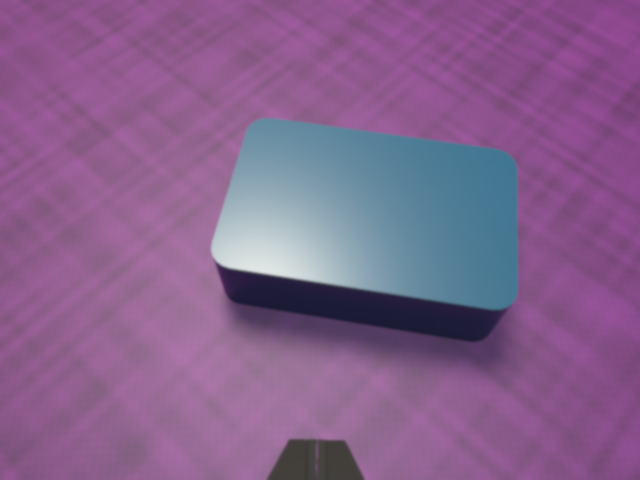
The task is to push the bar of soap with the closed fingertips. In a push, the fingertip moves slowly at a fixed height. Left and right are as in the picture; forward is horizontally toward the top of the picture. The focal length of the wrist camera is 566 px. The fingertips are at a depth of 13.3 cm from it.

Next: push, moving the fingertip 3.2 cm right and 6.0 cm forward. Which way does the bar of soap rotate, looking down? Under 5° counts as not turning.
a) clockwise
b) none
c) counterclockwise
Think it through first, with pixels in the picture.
The push goes from [317, 447] to [428, 228].
In the picture, it goes mostly up.
The center of mass is at [367, 226]. Projected to the push's height, it's at [366, 232].
The push's line passes right of the center of mass.
Pushing up, right of the center of mass, turns it counterclockwise.
Answer: c
